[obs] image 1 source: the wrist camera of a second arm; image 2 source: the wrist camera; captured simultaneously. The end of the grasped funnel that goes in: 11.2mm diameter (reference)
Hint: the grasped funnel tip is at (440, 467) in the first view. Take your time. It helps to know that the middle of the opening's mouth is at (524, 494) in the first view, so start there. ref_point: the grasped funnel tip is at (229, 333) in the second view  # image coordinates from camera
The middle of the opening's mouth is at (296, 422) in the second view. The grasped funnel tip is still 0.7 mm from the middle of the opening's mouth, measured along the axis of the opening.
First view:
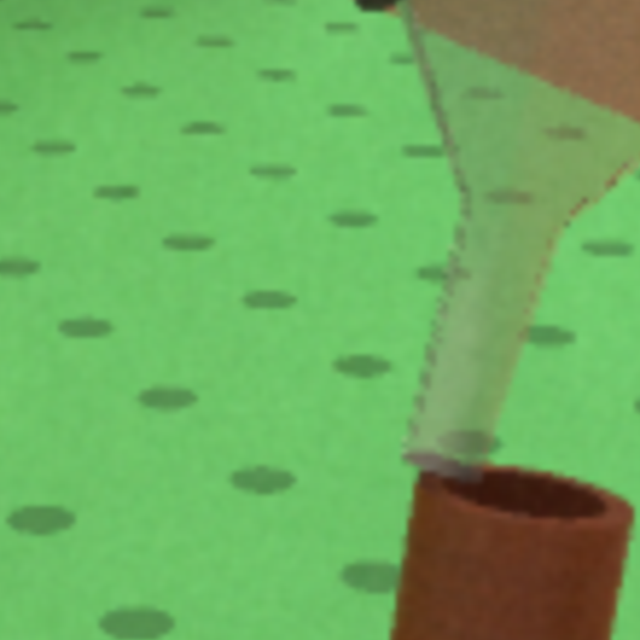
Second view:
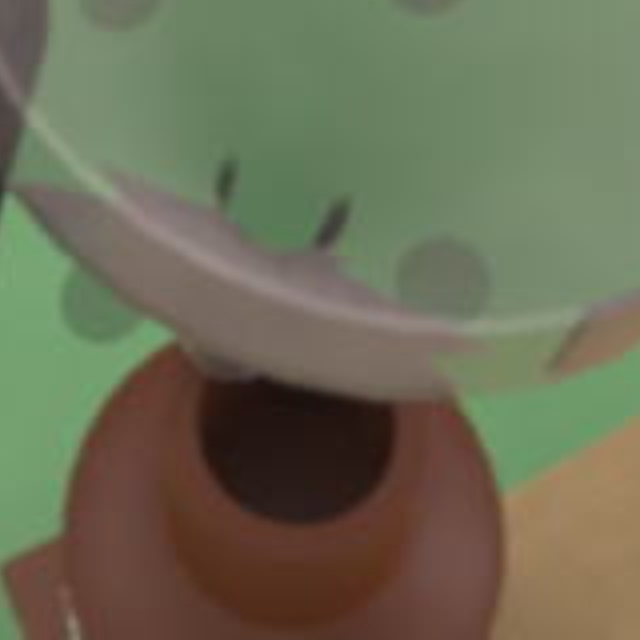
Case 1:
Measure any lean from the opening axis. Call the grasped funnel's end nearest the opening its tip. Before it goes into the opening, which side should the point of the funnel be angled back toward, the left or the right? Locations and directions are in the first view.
It should be angled back toward the right.
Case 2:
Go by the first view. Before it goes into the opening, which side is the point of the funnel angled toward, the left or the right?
It's angled toward the left.
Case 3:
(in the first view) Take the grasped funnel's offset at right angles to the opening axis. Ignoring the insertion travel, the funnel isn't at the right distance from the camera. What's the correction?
Bring it closer to the camera.
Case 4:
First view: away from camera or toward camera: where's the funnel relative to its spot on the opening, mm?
away from camera, 3.0 mm
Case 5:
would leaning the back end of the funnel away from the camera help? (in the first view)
no
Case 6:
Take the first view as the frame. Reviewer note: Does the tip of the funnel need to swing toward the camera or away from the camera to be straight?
The tip needs to swing 4° away from the camera.
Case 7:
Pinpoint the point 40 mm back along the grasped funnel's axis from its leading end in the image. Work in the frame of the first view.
(542, 113)
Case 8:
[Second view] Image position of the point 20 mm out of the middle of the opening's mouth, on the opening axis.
(307, 332)
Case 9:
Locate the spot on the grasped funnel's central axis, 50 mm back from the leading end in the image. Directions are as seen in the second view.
(333, 68)
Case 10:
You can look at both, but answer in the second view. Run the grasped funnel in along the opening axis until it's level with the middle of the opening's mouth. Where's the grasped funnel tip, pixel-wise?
(229, 336)
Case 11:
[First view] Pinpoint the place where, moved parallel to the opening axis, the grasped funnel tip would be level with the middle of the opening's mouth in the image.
(439, 473)
